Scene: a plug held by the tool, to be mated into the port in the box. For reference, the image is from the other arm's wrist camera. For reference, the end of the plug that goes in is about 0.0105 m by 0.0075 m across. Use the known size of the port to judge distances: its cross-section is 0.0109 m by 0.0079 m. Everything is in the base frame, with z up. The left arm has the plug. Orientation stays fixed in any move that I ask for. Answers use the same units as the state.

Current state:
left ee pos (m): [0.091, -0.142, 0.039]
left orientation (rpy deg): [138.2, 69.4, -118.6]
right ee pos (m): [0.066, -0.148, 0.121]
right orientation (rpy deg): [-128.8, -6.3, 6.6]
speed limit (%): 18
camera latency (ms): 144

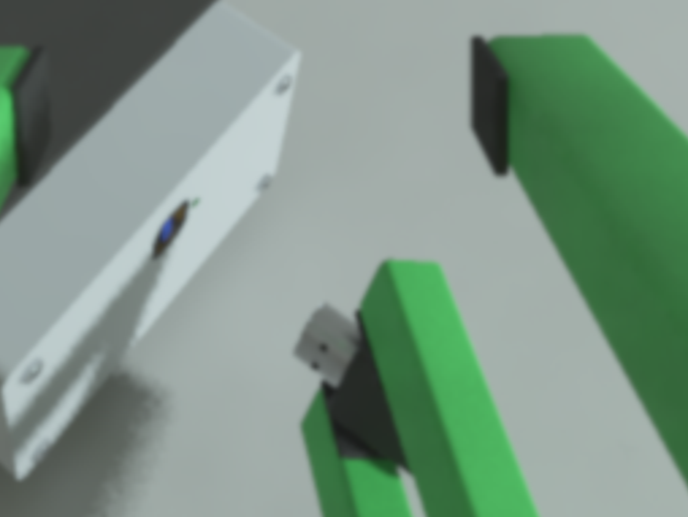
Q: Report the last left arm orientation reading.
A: [138.2, 69.4, -118.6]
